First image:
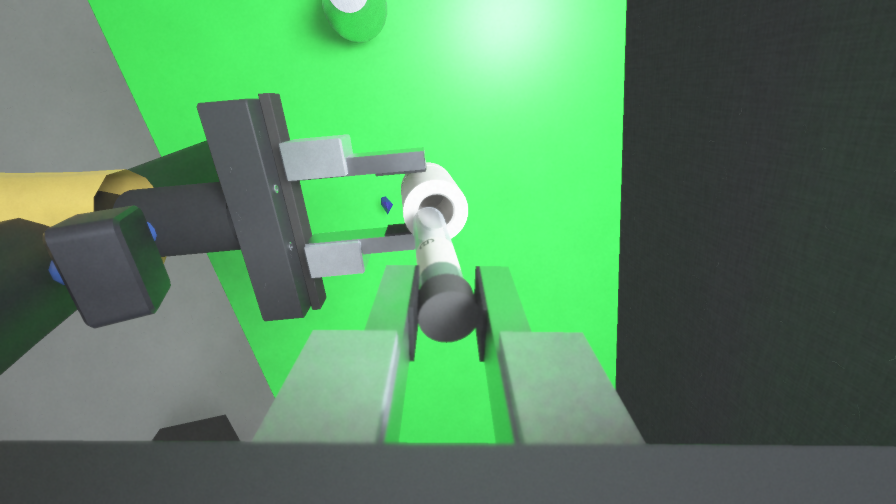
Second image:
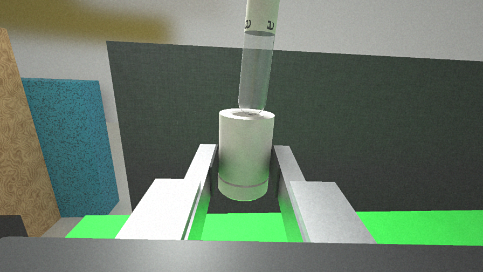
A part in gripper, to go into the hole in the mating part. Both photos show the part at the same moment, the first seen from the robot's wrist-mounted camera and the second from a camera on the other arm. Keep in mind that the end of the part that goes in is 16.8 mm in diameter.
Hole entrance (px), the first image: (436, 212)
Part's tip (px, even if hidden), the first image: (427, 217)
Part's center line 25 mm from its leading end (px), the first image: (431, 236)
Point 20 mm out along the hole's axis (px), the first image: (440, 224)
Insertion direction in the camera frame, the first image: [-0.14, -0.39, 0.91]
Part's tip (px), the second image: (250, 114)
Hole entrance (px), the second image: (246, 113)
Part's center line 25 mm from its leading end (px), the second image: (255, 72)
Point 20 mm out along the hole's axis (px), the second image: (248, 81)
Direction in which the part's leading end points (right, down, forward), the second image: [-0.10, 0.94, 0.32]
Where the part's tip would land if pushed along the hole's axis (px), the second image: (250, 115)
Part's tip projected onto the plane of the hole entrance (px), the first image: (427, 217)
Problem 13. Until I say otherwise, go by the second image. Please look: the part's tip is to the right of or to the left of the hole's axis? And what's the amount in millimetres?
2.4 mm right
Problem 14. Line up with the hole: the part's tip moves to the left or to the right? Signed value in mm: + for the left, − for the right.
2.4
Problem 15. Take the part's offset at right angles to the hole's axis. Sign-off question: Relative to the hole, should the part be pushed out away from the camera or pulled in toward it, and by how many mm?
Out away from the camera, 4.9 mm
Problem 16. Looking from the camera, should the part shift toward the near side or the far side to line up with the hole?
Far side
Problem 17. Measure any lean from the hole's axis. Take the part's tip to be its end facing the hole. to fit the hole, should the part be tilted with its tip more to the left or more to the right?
right
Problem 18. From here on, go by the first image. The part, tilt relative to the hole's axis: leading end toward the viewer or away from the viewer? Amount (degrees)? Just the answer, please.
2 deg toward
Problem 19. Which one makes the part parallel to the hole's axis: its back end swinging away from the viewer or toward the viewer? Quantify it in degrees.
2 deg toward
